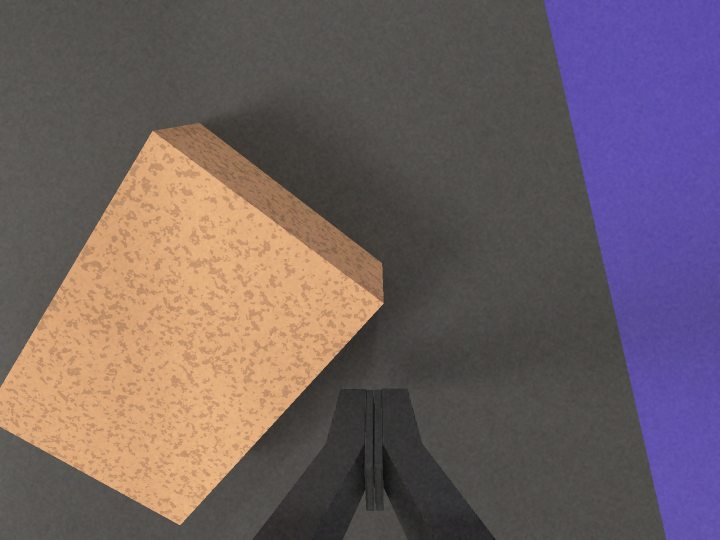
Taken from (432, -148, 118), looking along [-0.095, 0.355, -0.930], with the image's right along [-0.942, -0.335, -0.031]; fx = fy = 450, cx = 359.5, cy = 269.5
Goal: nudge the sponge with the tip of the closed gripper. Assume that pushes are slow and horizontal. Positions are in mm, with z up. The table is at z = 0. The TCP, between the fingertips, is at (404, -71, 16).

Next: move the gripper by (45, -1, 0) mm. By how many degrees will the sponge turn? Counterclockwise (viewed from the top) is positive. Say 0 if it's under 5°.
0

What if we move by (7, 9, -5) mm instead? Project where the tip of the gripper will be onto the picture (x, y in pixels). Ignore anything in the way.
(341, 413)
